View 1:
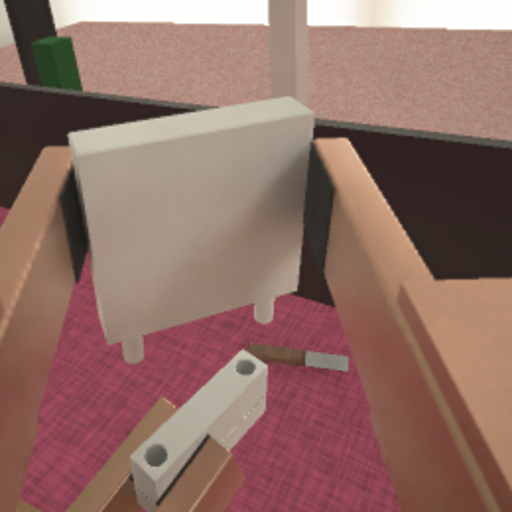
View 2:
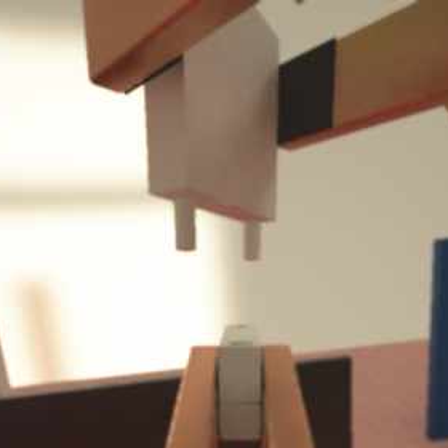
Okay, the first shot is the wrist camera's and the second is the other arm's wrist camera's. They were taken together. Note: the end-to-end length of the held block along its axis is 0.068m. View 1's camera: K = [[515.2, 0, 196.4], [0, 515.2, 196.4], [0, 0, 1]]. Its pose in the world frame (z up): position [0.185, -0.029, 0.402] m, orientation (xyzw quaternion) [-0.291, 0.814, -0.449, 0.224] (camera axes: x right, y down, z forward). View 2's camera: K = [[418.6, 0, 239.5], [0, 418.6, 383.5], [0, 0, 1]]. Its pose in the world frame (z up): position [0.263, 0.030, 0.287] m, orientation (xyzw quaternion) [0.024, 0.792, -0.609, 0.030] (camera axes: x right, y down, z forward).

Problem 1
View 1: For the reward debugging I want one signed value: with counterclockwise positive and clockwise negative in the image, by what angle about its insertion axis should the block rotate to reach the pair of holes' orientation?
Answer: 27°

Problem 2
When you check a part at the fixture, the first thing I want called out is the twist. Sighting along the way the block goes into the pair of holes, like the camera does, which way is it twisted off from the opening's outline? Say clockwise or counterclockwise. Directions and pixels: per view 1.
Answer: clockwise

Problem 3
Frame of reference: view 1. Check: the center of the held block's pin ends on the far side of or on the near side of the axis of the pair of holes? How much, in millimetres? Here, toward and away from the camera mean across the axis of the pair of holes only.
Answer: far side, 7 mm

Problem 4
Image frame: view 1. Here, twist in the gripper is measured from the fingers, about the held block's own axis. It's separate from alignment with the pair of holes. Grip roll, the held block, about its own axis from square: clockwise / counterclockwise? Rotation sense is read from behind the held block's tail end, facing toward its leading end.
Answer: counterclockwise

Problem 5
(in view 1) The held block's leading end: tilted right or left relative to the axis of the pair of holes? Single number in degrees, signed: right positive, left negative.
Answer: 0
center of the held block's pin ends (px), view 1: x=201, y=336
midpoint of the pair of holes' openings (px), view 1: x=204, y=407
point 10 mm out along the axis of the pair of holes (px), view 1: x=203, y=385
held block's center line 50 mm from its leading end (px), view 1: x=196, y=189
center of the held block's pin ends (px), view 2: x=223, y=256
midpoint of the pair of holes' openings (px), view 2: x=239, y=333
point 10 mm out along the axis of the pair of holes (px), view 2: x=239, y=299
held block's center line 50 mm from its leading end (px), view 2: x=221, y=66
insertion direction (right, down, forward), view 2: [0.00, 0.97, 0.24]
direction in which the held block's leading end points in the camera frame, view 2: [0.00, 0.97, 0.23]
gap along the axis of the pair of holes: 23 mm
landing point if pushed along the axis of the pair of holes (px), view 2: x=224, y=331
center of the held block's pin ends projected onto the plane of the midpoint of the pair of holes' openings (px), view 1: x=203, y=387
